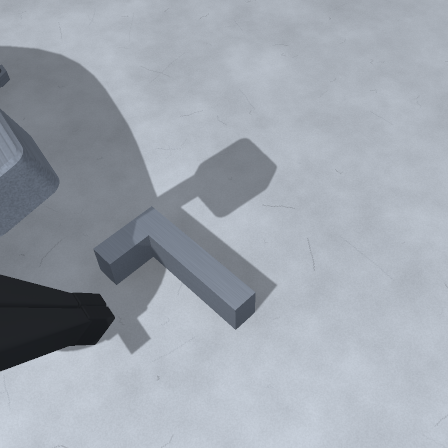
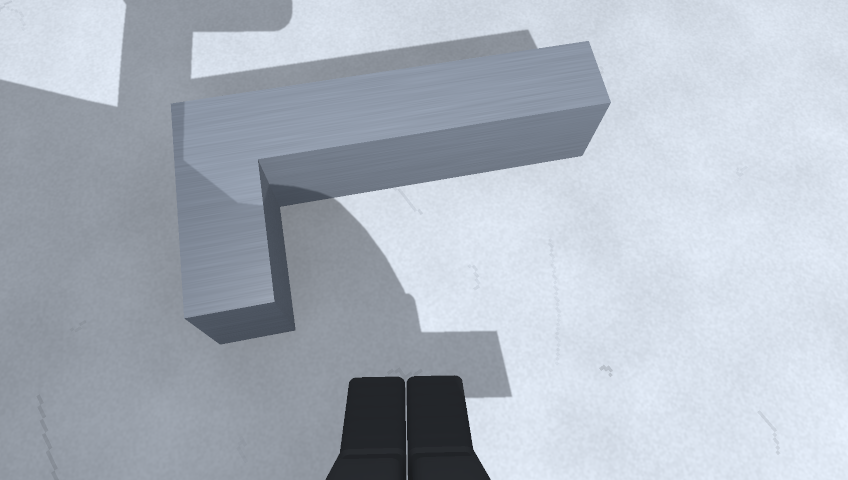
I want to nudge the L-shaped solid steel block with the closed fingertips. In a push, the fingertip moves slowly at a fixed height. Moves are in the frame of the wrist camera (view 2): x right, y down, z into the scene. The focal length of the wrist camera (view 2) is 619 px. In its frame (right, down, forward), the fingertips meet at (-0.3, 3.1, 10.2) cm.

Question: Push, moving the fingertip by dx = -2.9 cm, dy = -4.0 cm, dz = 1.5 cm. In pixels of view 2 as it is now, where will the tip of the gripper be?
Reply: (257, 193)

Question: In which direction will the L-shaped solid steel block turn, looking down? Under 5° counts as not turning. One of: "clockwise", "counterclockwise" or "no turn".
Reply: clockwise

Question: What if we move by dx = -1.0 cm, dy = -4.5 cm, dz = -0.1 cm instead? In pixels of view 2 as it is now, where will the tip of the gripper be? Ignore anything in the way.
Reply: (348, 154)
